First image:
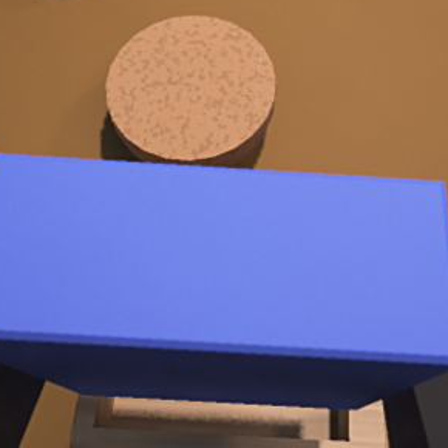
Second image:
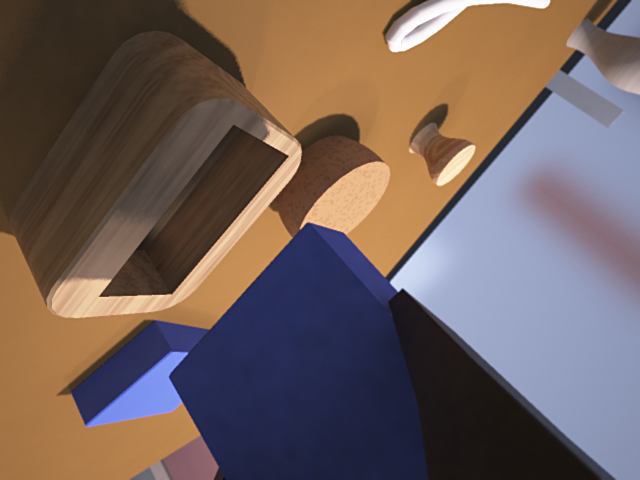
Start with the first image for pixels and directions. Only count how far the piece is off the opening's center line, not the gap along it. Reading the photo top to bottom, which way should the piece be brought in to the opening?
Toward the bottom

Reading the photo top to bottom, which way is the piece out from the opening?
Toward the top

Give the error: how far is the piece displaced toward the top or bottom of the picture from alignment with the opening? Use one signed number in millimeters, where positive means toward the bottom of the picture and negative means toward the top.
-1.6 mm
